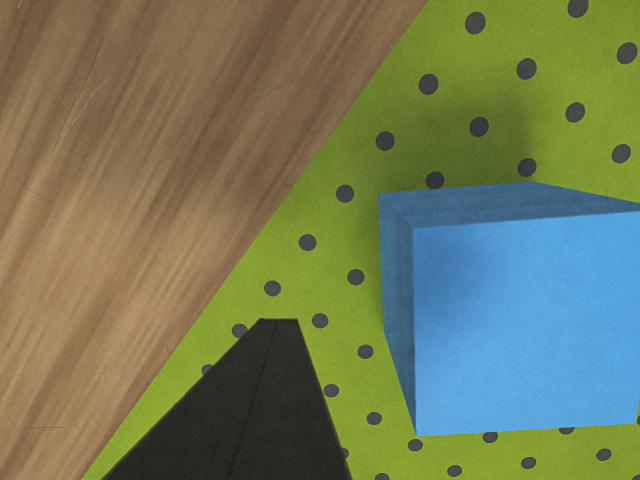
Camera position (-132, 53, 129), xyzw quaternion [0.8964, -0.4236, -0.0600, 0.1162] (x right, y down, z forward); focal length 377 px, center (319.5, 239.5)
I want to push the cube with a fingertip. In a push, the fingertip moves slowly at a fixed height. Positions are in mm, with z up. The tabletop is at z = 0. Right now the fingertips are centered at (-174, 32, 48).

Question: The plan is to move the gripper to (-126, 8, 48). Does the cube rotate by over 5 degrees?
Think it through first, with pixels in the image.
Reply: The push goes from (280, 339) to (496, 252).
In the image, it goes mostly right.
The center of mass is at (483, 288). Projected to the push's height, it's at (521, 323).
The push's line passes above the center of mass.
Pushing right, above the center of mass, turns it clockwise.
Answer: Yes
